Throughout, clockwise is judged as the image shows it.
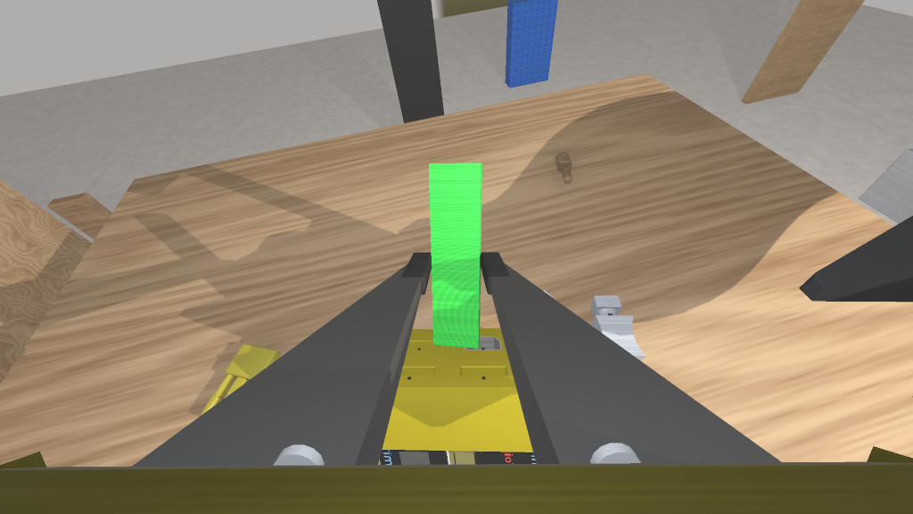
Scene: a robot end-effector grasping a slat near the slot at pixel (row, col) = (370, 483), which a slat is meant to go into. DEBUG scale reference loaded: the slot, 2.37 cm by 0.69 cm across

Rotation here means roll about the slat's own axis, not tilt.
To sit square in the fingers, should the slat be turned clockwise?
No

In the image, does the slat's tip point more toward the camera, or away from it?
Away
